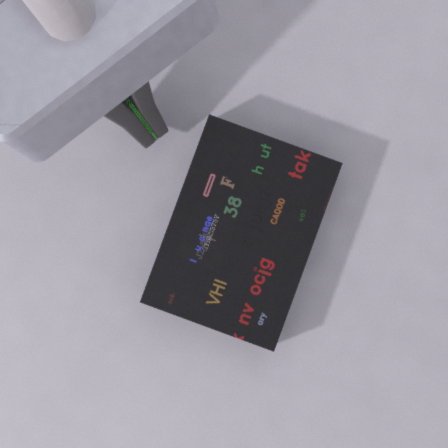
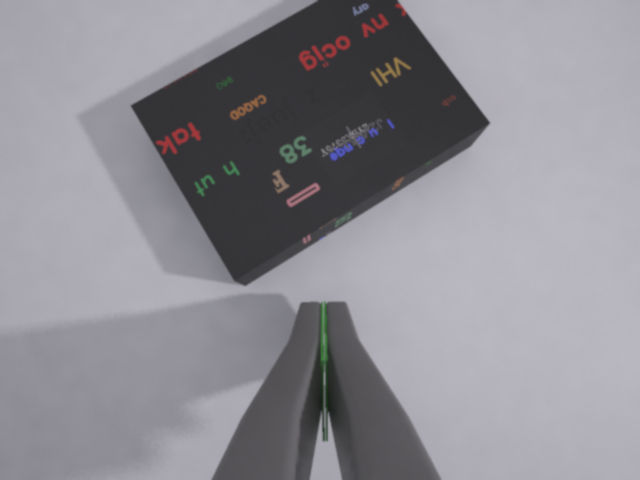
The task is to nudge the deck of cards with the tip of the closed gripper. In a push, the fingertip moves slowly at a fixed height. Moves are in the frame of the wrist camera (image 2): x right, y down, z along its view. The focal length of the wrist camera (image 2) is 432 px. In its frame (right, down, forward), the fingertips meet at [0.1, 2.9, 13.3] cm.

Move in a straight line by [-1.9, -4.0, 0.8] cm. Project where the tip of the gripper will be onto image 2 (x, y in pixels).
[266, 207]

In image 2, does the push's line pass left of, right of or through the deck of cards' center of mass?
Left of it

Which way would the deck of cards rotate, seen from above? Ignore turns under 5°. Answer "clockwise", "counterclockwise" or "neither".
clockwise

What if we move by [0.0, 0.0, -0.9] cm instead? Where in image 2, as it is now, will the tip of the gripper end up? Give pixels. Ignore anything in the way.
[324, 342]
